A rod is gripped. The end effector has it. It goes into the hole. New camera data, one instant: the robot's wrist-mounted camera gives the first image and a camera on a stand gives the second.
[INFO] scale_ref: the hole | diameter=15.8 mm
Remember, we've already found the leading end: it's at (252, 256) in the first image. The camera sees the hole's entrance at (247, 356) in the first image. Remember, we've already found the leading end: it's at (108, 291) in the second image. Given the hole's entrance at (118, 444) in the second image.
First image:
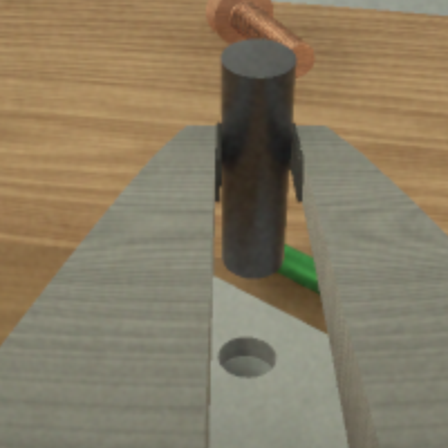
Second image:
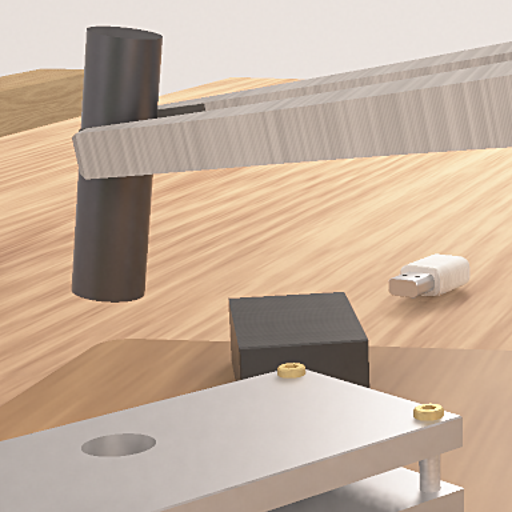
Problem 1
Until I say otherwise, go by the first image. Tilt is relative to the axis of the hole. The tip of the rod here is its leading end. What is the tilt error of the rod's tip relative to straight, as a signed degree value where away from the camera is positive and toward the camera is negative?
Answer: +8.0°

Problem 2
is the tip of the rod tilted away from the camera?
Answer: yes

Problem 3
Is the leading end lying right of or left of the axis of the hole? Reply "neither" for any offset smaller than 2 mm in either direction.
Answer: neither
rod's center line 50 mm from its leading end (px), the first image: (258, 81)
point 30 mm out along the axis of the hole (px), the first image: (252, 270)
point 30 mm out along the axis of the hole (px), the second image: (109, 311)
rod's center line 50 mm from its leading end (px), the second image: (123, 59)
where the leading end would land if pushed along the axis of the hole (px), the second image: (118, 444)
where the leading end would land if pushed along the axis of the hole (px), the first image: (247, 357)

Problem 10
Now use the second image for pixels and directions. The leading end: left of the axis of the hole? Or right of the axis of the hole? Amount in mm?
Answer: 0.0 mm

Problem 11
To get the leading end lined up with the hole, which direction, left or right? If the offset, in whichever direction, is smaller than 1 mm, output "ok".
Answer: ok
